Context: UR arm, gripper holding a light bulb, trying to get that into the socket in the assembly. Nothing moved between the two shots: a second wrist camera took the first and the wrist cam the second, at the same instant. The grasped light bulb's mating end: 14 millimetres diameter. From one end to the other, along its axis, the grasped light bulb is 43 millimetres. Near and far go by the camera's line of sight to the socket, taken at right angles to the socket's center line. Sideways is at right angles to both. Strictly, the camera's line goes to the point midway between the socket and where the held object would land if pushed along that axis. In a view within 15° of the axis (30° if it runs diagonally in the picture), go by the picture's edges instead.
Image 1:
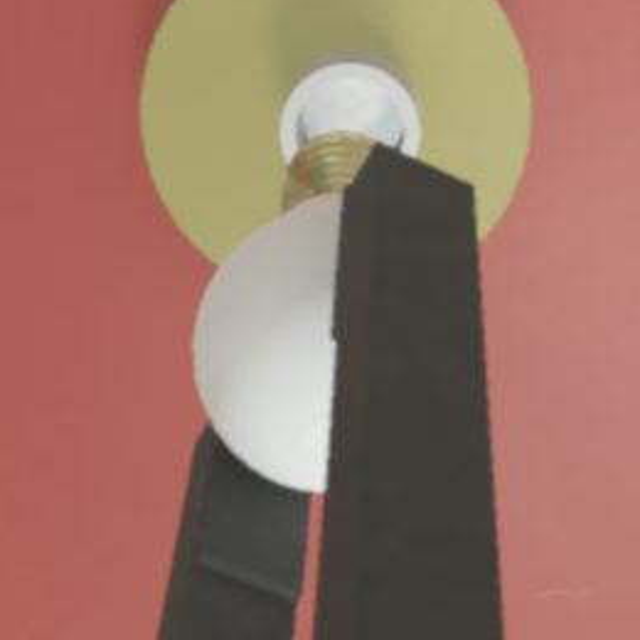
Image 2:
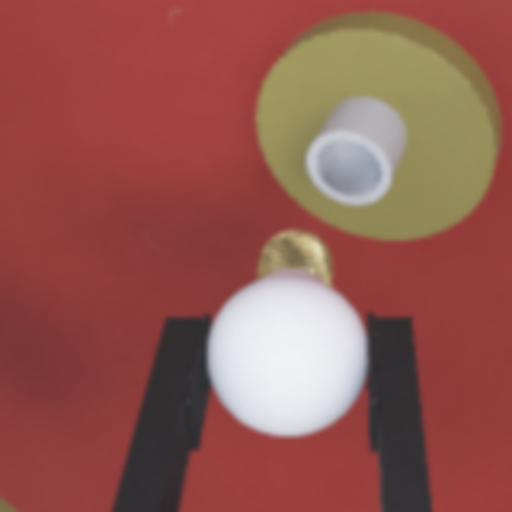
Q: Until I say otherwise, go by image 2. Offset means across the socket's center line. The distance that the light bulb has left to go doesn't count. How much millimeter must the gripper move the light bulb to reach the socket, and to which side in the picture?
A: 1.0 mm to the right
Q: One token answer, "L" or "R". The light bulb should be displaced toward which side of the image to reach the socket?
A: R
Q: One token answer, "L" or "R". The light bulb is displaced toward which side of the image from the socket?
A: L
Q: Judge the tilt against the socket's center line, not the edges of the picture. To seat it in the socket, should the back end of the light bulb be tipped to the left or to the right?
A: left
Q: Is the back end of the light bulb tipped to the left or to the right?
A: right
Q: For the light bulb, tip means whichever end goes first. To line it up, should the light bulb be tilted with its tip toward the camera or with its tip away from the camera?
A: Tilt it 15.2° with its tip toward the camera.
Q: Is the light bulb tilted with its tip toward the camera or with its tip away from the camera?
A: It's tilted 15.2° with its tip away from the camera.
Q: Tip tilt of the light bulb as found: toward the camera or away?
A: As found, the tip is tilted 15.2° away from the camera.
